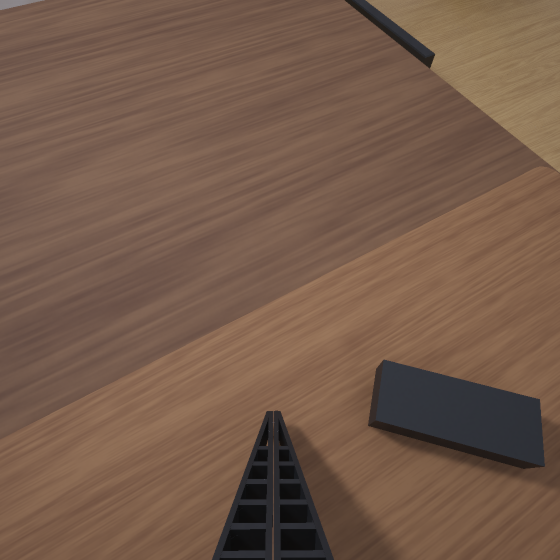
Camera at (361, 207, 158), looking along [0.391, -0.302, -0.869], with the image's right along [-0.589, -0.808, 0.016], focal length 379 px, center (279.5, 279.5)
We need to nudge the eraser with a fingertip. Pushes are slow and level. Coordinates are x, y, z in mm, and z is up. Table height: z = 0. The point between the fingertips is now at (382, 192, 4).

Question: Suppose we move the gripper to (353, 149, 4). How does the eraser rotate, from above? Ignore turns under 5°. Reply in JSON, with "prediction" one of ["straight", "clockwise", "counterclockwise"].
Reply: {"prediction": "straight"}

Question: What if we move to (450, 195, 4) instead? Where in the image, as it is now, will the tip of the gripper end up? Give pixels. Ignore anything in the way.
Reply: (179, 295)

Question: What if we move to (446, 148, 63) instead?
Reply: (266, 156)

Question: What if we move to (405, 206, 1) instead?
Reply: (211, 393)

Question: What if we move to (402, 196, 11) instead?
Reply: (232, 378)

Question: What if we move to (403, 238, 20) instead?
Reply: (121, 442)
